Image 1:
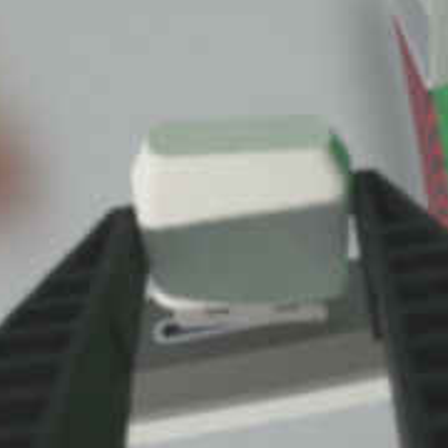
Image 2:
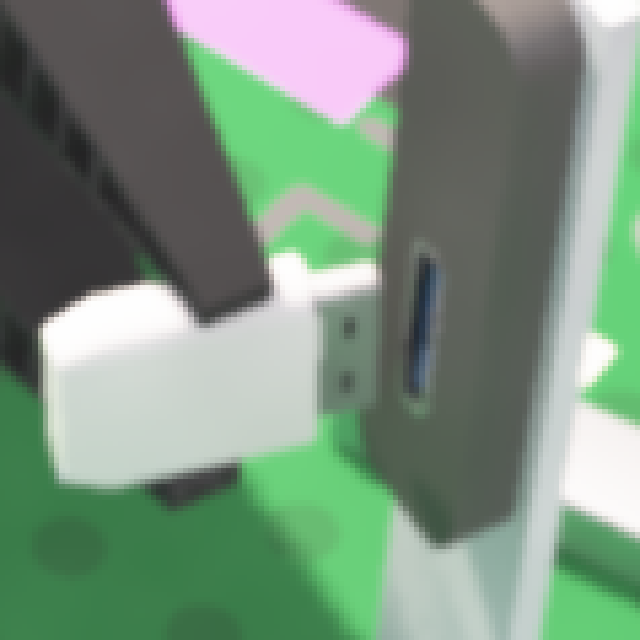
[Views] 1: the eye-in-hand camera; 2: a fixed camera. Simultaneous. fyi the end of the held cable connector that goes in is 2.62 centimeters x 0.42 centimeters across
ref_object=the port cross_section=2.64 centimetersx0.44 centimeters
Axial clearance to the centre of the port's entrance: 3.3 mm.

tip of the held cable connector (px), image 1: [253, 314]
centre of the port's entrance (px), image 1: [233, 318]
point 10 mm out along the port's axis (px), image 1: [222, 272]
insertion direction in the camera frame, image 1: [0.18, 0.82, 0.54]
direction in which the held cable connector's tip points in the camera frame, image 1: [0.05, 0.67, 0.74]
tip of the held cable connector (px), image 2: [374, 334]
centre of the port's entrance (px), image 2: [420, 329]
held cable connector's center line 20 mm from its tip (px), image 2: [215, 369]
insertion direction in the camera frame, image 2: [0.89, -0.28, 0.37]
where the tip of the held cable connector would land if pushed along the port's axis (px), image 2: [397, 325]
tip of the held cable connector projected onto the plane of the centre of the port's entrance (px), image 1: [256, 329]

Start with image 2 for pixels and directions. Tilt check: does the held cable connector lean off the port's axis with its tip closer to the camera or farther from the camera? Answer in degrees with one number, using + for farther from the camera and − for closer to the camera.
-13

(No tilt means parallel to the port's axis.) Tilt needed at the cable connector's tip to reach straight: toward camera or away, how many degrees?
Away, 13°

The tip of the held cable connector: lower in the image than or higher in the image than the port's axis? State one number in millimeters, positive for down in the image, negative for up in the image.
-1.5

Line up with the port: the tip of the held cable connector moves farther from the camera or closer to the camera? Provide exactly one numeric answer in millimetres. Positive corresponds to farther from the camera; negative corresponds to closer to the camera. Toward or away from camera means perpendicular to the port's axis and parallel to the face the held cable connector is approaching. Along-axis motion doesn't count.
-5.7

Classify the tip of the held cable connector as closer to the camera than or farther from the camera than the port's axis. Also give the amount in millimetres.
5.7 mm farther

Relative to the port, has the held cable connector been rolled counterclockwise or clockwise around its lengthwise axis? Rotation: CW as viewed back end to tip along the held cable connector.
clockwise

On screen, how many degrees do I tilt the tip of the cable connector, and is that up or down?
9°, up

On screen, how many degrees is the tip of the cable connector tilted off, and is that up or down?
9°, down

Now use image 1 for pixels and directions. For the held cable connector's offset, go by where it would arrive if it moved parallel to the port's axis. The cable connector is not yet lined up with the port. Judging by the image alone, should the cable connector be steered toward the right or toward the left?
Toward the left

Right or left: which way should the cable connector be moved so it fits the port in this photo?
left
